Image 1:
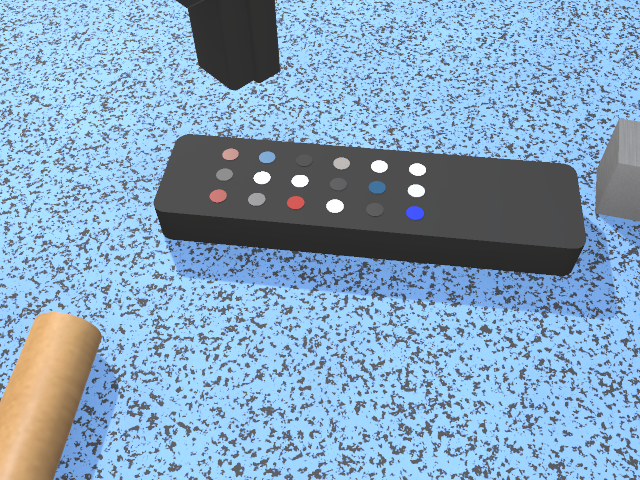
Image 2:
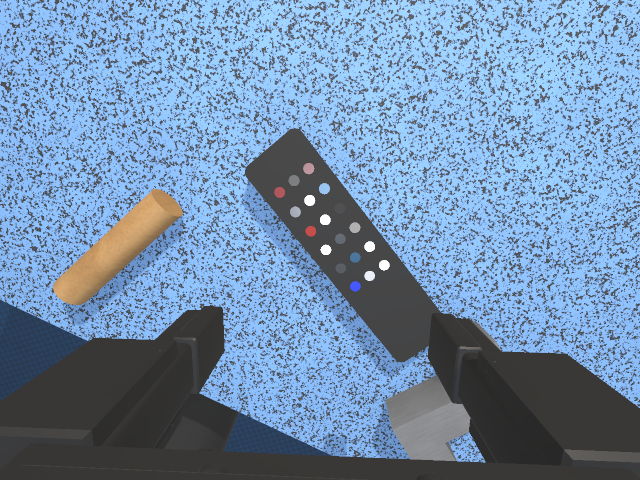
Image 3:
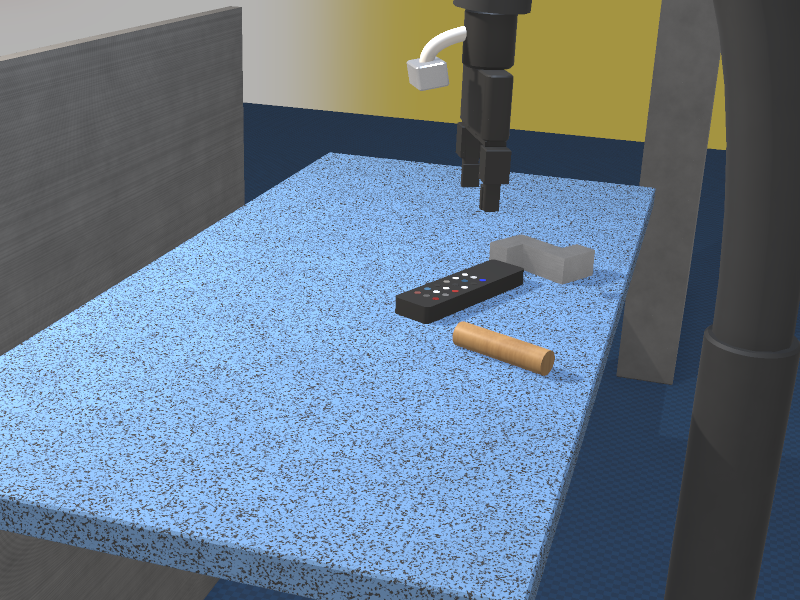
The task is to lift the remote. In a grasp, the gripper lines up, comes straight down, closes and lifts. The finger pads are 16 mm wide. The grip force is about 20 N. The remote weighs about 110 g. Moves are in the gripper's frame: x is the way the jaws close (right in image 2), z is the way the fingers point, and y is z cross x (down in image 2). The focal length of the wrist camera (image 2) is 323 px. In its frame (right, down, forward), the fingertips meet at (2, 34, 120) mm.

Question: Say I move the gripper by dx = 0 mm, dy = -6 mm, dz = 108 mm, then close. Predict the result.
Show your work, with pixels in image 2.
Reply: Open fingertips: (272, 250) and (382, 253)
Their height above the table: 8 mm
Way in: a finger hits the remote at (394, 269).
Answer: A finger hits the remote on the way in.
